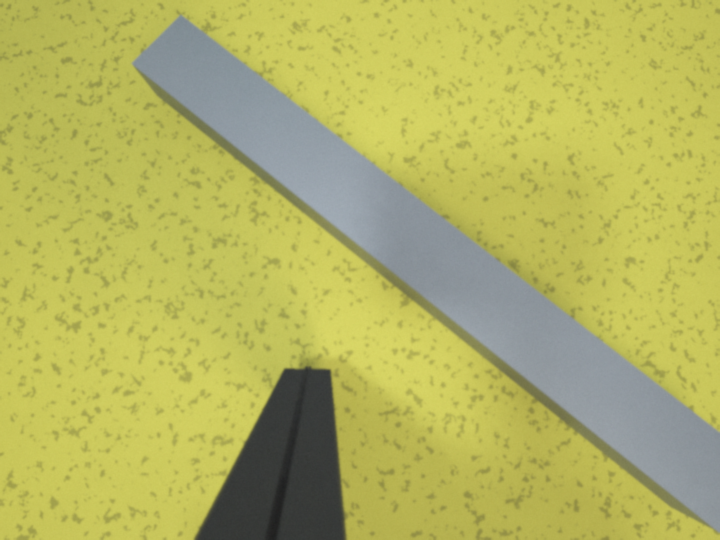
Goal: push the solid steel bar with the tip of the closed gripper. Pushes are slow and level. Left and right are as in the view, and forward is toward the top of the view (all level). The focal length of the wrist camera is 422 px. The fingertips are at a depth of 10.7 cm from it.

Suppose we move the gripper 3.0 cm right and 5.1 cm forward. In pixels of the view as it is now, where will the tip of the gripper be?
[421, 197]

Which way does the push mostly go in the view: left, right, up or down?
up

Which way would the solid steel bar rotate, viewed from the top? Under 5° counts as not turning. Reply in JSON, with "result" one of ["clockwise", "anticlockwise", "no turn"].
{"result": "clockwise"}

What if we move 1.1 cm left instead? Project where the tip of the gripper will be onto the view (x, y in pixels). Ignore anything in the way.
[263, 391]
